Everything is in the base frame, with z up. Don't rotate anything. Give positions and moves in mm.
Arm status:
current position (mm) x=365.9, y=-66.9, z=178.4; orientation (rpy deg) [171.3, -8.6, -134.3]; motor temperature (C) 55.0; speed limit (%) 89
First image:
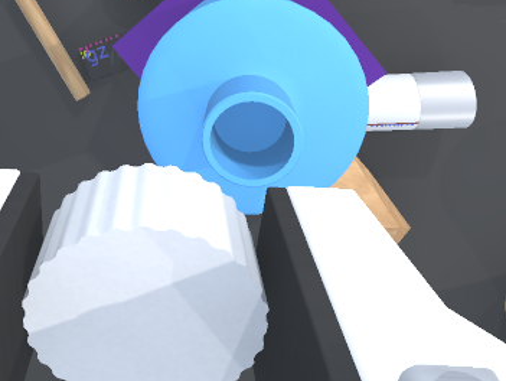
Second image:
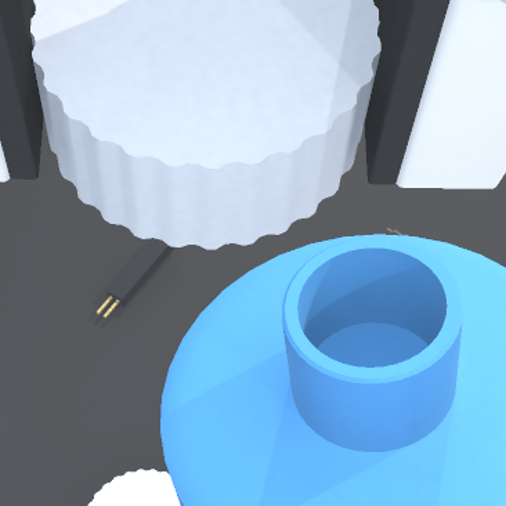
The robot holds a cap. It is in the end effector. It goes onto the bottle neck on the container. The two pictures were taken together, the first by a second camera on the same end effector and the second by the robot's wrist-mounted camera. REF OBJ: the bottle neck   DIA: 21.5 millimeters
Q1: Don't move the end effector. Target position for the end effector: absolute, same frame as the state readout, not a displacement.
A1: x=365.9, y=-66.9, z=178.4
